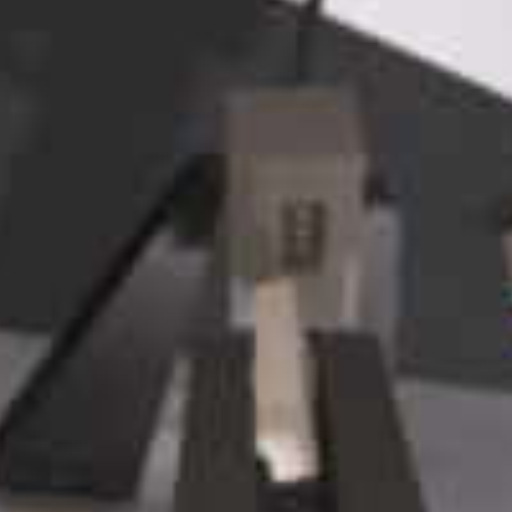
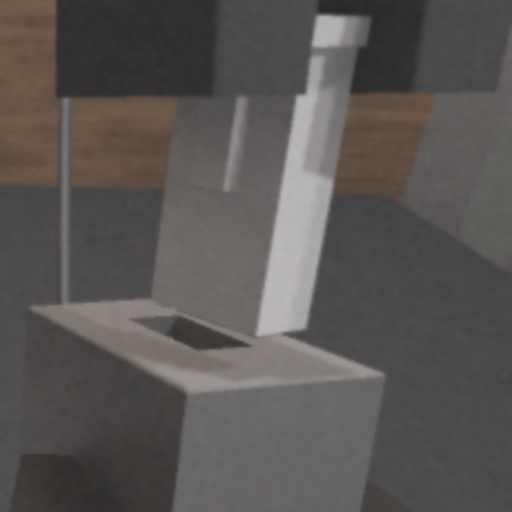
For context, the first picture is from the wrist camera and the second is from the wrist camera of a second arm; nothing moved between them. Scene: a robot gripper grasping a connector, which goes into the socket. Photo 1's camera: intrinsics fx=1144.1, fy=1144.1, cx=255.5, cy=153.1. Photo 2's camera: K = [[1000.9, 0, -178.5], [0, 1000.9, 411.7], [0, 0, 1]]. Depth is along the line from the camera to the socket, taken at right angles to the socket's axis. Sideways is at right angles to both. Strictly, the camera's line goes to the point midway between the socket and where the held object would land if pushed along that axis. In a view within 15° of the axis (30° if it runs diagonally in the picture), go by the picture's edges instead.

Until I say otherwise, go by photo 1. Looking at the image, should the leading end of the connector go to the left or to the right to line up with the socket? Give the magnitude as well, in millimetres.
Right, 4.2 mm
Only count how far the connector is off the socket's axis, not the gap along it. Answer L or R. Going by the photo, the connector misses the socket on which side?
L
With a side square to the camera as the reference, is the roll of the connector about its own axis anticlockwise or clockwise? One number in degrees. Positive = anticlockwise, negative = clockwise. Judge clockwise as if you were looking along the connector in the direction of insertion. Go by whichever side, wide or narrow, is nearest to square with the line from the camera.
8
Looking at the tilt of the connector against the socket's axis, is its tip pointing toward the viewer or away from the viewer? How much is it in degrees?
Toward, 2°
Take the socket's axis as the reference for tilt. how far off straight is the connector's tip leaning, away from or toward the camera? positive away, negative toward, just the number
-2°
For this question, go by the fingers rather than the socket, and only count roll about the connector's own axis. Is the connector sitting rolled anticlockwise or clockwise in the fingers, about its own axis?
Anticlockwise
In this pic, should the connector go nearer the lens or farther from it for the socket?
Nearer
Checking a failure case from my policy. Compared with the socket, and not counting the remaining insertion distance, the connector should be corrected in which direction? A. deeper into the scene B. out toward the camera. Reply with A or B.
B
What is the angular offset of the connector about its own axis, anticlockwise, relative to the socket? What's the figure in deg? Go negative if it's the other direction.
11
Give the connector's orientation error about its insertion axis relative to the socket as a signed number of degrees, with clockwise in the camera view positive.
-11°
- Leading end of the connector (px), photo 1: (280, 312)
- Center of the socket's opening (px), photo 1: (303, 238)
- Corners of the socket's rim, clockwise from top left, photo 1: (282, 202), (325, 202), (323, 273), (281, 274)
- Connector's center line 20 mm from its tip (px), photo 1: (287, 418)
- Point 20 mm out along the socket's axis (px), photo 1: (313, 332)
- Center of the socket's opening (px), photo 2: (187, 331)
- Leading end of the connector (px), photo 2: (224, 316)
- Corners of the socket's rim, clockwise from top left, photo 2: (127, 318), (178, 315), (254, 346), (197, 350)
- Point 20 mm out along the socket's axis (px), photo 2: (213, 117)
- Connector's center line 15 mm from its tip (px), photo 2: (252, 136)
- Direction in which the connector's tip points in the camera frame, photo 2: [0.00, 0.93, 0.37]
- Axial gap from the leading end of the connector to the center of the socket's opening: 4.1 mm
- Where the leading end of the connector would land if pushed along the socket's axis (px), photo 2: (218, 362)
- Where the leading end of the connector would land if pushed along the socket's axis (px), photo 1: (278, 294)
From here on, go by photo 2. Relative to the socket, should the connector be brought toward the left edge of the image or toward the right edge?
It should be brought toward the left edge.
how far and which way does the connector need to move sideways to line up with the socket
2.9 mm left
